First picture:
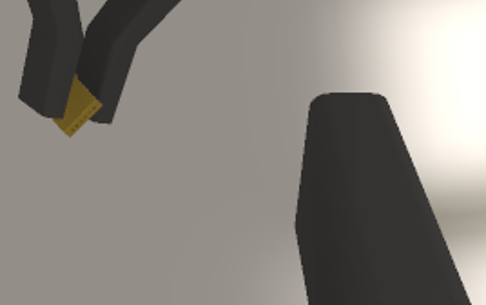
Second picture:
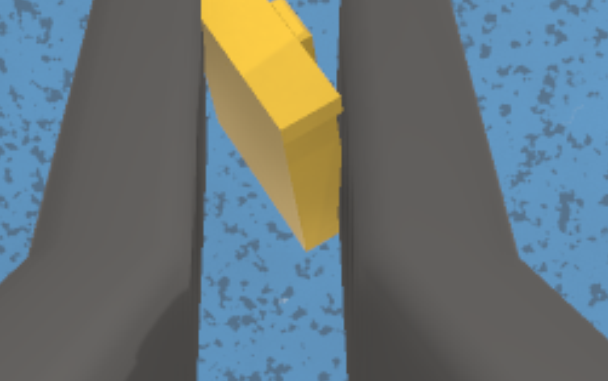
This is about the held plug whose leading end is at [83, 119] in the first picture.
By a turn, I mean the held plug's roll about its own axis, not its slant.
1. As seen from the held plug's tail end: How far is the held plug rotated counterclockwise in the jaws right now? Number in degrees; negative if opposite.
+30
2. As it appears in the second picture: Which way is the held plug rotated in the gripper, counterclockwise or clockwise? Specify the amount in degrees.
Counterclockwise, 30°
